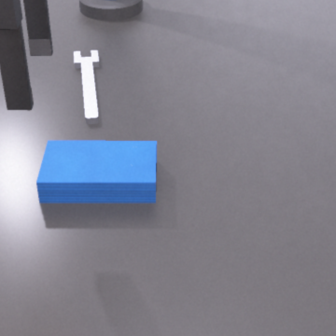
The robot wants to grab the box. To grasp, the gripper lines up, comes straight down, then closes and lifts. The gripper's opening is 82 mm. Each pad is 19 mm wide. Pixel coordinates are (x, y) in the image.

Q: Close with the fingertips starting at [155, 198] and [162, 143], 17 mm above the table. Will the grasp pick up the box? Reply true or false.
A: true
